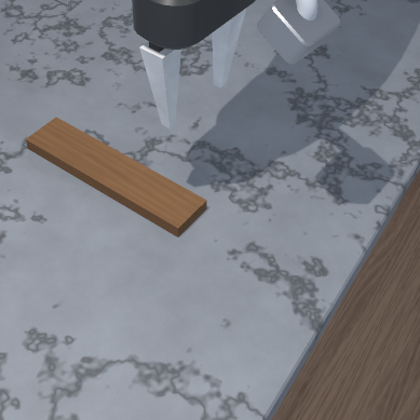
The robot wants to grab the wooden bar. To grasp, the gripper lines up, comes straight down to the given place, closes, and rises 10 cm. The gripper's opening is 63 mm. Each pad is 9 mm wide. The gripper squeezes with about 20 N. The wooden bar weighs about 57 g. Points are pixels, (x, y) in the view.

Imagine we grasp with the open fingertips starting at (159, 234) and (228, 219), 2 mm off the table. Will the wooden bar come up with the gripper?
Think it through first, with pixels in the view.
Way in: clear.
The fingers overlap it by 10 mm from their tips.
They meet a corner or a slope.
That's too steep for friction to hold.
Answer: No.
